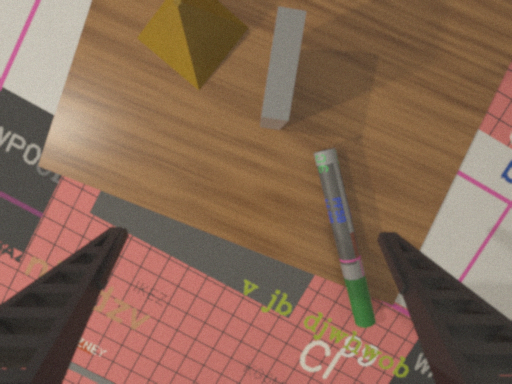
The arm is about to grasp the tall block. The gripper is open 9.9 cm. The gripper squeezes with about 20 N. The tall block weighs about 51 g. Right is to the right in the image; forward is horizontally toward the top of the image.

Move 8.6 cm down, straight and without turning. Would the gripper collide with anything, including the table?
No

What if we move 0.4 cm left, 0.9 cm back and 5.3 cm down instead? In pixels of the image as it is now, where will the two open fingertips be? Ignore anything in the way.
[159, 224] and [333, 227]

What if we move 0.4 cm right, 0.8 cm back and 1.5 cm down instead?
[151, 241] and [371, 245]

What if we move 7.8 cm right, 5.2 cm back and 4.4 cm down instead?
[304, 303] and [482, 305]

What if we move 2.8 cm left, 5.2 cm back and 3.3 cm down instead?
[103, 313] and [294, 316]

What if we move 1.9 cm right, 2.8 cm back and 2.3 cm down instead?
[189, 277] and [395, 281]

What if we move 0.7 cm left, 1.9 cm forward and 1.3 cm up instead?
[90, 187] and [375, 192]
